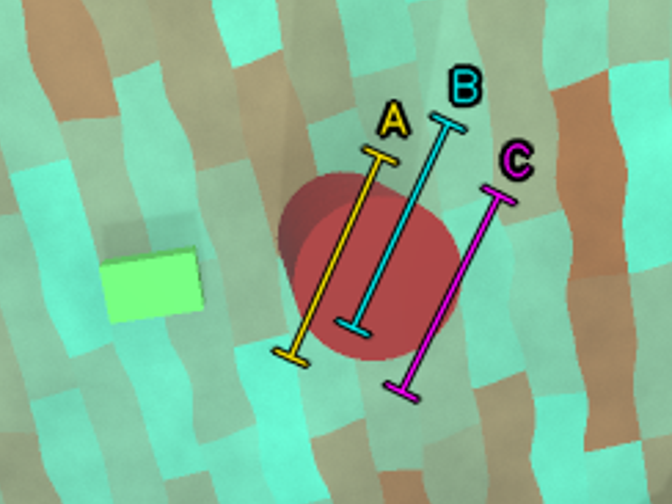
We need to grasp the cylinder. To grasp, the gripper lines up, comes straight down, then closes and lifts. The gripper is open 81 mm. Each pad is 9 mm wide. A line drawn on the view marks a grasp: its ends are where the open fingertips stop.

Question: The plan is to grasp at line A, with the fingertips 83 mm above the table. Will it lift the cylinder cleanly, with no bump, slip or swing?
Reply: Yes
